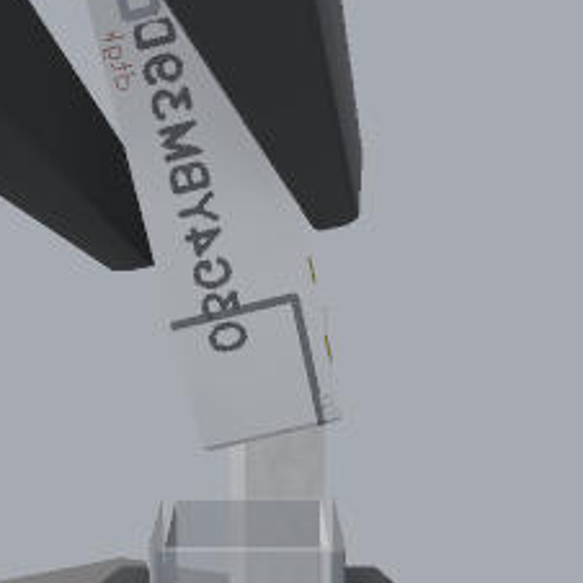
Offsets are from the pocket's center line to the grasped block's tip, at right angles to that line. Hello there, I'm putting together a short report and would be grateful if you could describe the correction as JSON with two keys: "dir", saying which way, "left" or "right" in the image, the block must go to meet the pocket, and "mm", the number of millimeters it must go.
{"dir": "left", "mm": 3.0}

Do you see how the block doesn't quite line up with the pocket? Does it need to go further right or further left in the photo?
It needs to go further left.

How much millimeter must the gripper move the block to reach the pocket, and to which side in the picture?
3.0 mm to the left

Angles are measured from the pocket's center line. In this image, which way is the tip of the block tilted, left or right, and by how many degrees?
Right, 13.2 degrees

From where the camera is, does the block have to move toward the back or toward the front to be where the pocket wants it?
front
